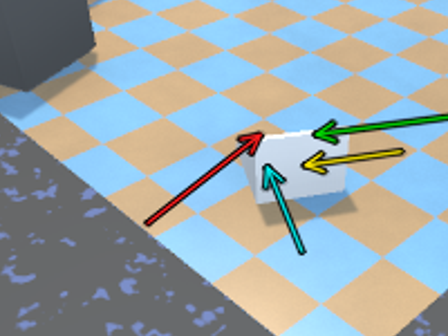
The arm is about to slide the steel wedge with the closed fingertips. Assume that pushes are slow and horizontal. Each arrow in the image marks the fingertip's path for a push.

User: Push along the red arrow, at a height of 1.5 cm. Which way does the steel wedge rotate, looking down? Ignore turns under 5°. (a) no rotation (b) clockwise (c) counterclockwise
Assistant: b
